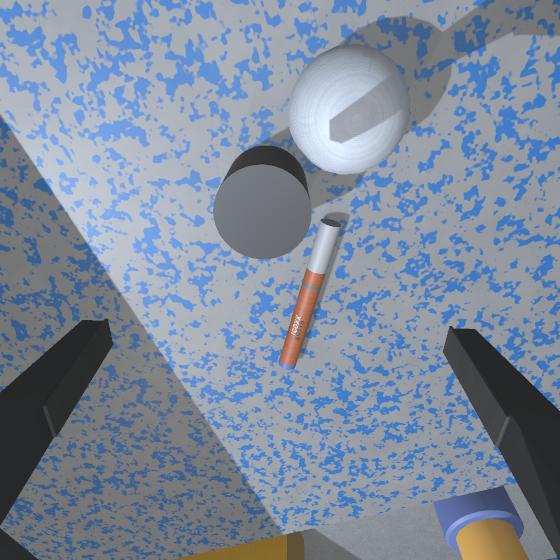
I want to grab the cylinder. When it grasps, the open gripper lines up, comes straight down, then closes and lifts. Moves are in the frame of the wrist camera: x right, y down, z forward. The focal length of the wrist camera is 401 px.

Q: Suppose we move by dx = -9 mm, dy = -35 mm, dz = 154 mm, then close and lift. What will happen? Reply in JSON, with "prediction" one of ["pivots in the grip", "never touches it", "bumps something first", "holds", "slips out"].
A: {"prediction": "never touches it"}

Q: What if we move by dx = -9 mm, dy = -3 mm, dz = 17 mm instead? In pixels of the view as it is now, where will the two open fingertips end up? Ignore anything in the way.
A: [107, 317] and [402, 323]

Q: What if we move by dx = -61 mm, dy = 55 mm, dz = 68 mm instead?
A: [46, 424] and [266, 429]

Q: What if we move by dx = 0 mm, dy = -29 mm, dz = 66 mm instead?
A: [167, 255] and [390, 260]

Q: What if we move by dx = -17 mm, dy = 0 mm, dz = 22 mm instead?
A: [91, 324] and [378, 330]
